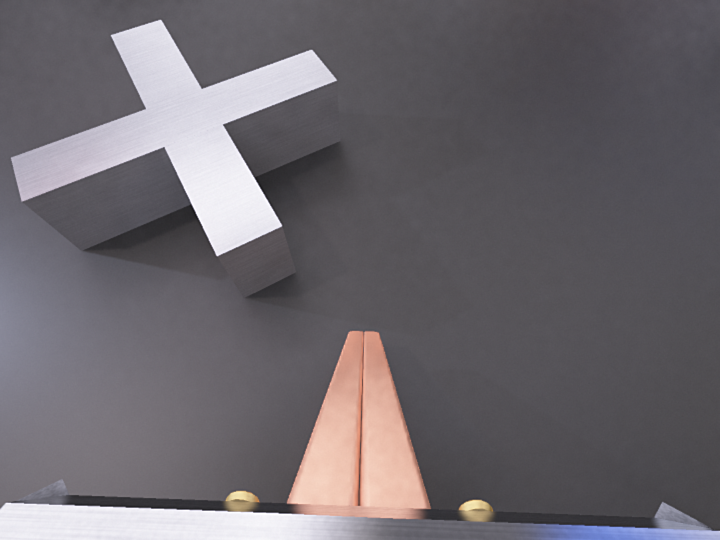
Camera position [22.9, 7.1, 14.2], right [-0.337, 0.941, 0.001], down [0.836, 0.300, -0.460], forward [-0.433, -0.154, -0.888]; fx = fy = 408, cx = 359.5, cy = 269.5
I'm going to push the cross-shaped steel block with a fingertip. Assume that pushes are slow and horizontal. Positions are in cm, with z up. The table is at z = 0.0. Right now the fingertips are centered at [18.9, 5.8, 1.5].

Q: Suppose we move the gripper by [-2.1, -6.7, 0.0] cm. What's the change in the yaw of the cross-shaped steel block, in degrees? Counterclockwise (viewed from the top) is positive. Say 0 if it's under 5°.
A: -11
